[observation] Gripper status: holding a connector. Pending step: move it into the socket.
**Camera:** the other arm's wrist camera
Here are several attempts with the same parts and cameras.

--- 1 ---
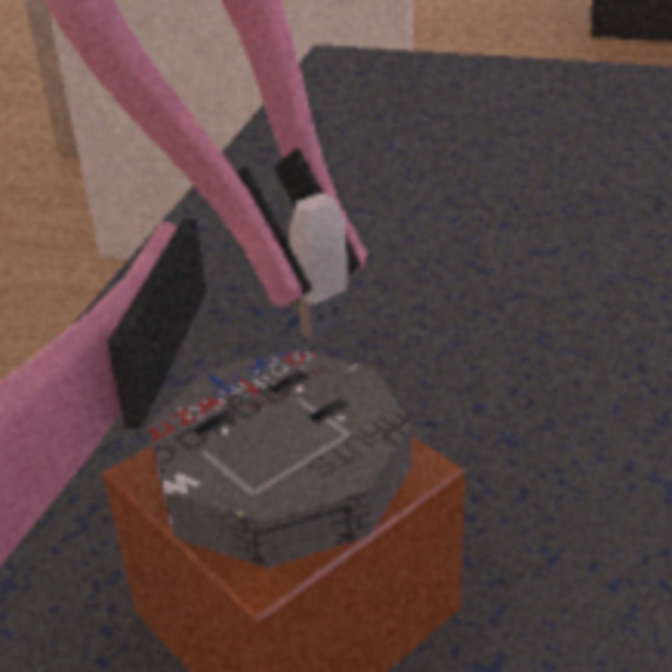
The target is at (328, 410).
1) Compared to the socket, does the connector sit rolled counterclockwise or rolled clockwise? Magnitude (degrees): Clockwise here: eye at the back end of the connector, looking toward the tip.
0°
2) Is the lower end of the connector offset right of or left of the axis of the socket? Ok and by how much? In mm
0.0 mm
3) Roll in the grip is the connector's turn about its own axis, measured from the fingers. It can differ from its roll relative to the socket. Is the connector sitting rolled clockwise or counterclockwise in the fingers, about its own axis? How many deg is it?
0°
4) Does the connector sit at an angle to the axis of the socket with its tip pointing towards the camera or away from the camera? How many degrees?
0°
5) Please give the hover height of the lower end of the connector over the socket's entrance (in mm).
28.4 mm

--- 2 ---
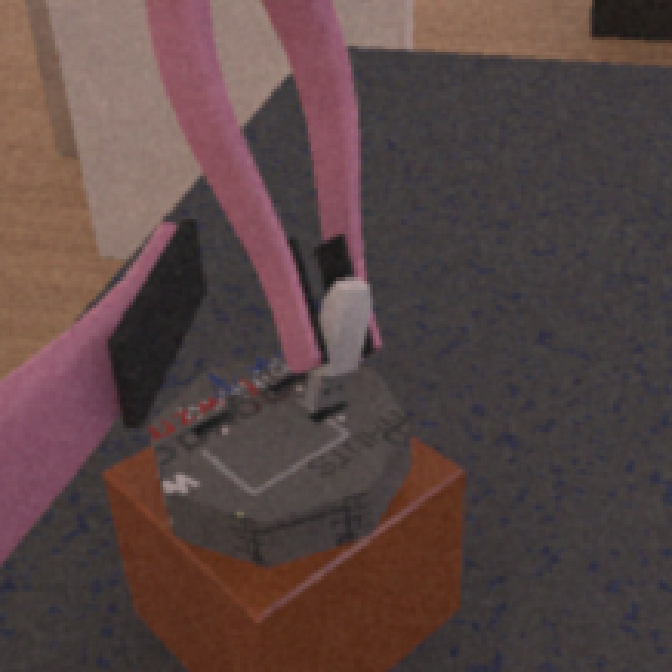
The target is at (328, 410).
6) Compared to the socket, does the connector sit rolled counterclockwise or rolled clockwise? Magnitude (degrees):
0°
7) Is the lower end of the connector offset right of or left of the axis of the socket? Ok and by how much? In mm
Left, 1.2 mm
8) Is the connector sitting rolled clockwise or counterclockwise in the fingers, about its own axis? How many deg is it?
Counterclockwise, 3°
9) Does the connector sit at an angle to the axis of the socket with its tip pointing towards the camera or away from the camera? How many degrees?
Towards, 7°
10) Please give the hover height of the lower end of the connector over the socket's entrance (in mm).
1.8 mm

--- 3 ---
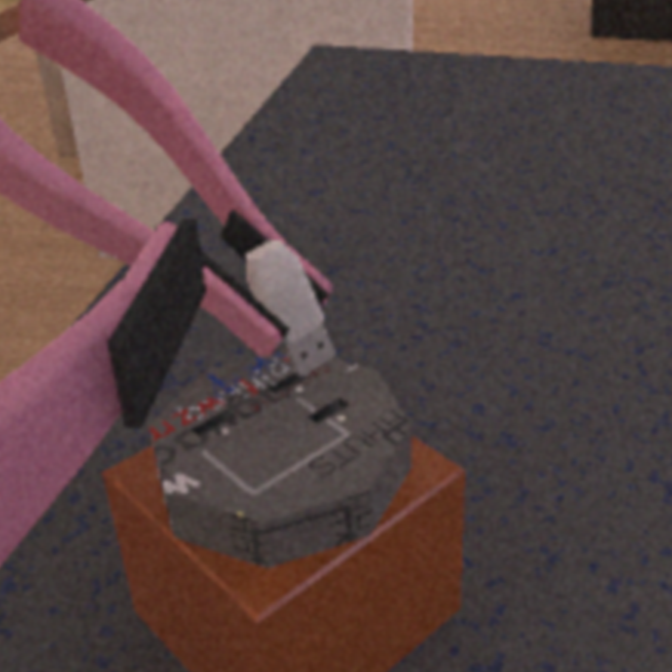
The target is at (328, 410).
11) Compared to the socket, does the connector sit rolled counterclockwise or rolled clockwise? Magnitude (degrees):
Clockwise, 11°
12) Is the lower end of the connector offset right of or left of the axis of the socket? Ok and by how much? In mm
Left, 2.8 mm
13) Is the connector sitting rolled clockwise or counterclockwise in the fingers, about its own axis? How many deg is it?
Clockwise, 21°
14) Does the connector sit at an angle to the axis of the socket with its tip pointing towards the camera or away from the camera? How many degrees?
Towards, 4°
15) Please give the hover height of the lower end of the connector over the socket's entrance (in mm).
14.2 mm

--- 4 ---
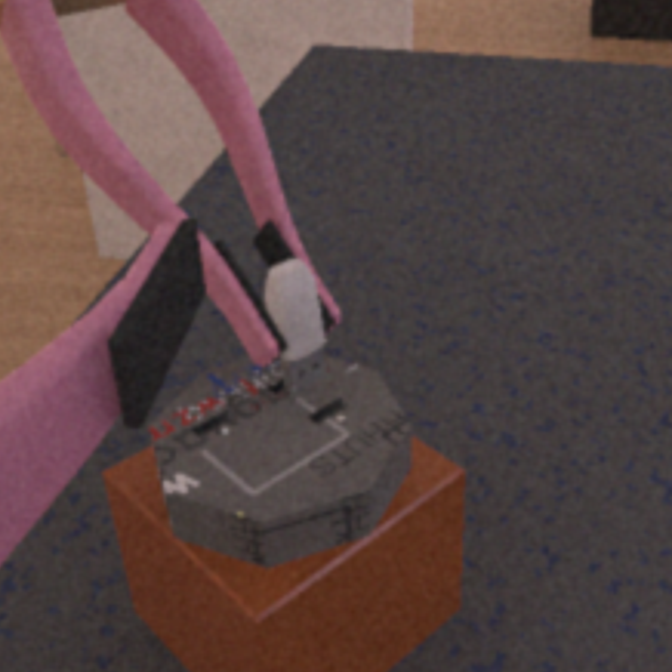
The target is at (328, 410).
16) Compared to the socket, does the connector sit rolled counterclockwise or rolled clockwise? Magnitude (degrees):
0°
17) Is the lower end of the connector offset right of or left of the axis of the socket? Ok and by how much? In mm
Left, 5.9 mm
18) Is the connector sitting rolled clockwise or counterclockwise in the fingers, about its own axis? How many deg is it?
0°
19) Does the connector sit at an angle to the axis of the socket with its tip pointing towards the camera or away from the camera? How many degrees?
Towards, 4°
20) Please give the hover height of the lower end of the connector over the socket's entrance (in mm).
4.7 mm

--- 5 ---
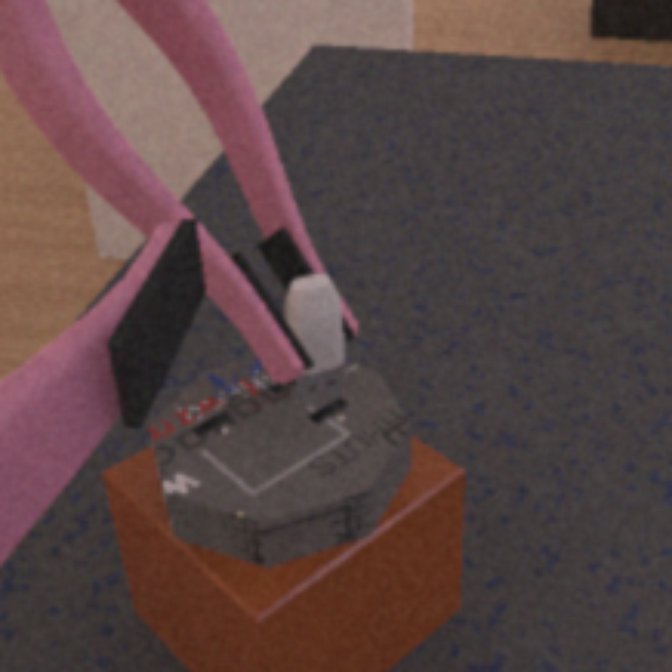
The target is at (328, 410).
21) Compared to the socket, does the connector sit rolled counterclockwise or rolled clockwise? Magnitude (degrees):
Clockwise, 20°
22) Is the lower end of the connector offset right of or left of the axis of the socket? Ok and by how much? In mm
Left, 2.1 mm
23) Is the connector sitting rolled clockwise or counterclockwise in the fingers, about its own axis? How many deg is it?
Clockwise, 29°
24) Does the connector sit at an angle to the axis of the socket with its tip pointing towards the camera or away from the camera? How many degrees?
Away, 1°
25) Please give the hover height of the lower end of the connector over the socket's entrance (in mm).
7.8 mm

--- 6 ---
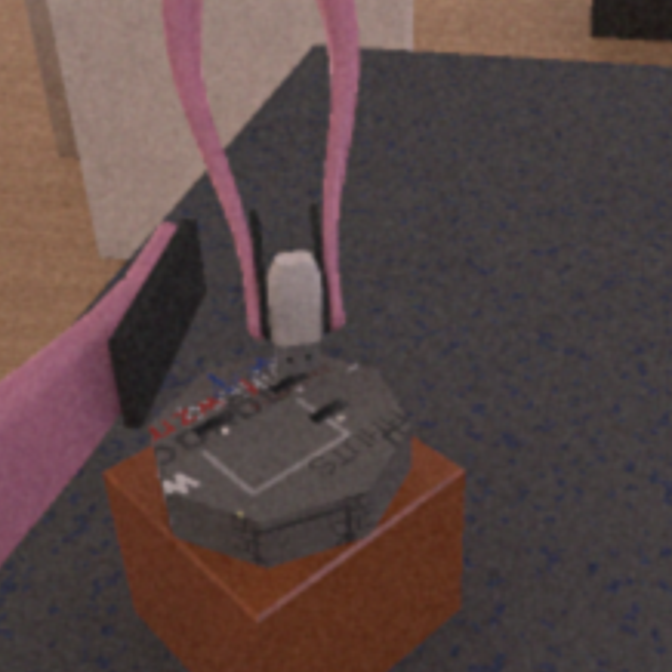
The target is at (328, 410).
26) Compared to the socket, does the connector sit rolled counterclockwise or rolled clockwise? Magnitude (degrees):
Clockwise, 29°
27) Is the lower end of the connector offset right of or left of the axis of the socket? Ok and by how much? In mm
Left, 7.9 mm
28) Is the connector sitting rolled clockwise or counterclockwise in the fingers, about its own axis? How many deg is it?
Counterclockwise, 6°
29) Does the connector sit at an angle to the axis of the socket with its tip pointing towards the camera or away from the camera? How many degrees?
Away, 1°
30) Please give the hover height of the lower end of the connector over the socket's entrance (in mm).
6.9 mm

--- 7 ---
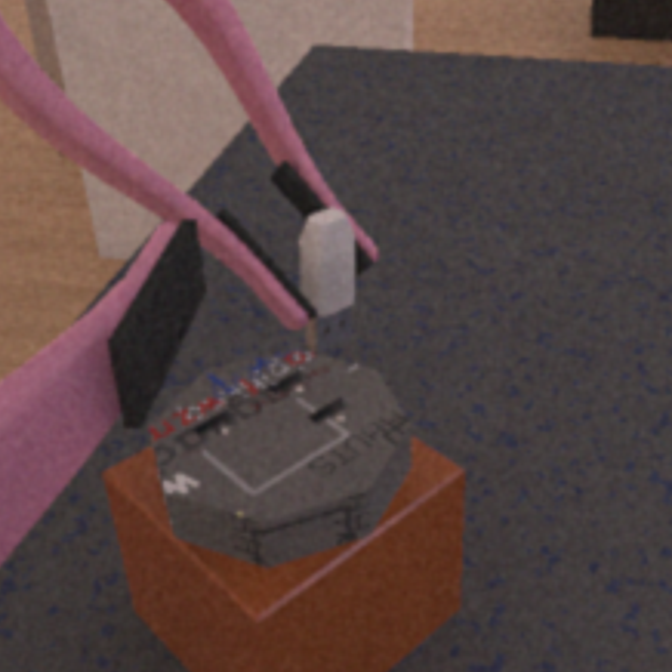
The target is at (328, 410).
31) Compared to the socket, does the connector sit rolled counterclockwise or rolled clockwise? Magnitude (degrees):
0°
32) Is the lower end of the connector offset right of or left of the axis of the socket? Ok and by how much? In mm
Right, 1.2 mm
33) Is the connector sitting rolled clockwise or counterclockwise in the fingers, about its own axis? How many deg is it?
Clockwise, 1°
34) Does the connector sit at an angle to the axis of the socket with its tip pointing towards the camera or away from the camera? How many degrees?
0°
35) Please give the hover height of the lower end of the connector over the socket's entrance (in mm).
24.9 mm

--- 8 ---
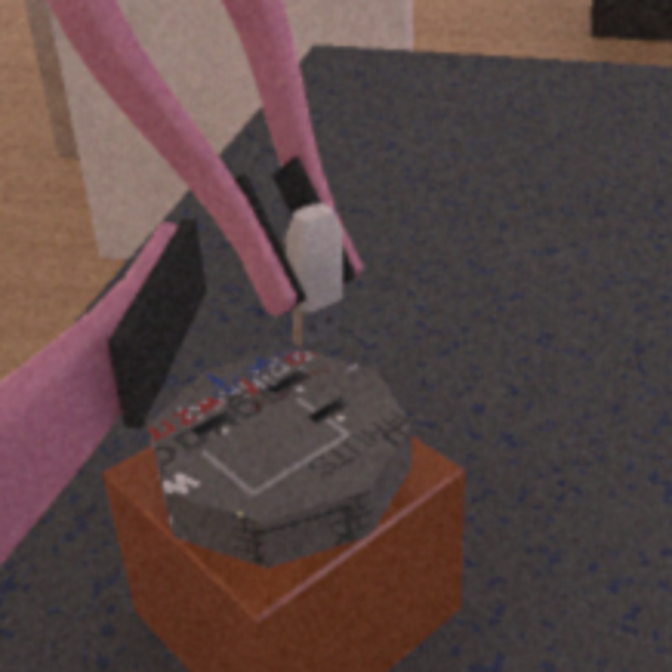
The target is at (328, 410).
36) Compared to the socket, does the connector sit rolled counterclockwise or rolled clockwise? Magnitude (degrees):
Clockwise, 3°
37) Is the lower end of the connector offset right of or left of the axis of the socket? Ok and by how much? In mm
Left, 2.1 mm
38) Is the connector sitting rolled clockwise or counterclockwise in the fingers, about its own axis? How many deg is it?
Clockwise, 3°
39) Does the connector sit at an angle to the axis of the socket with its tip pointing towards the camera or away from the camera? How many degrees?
Away, 1°
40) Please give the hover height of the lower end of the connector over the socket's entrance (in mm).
26.6 mm
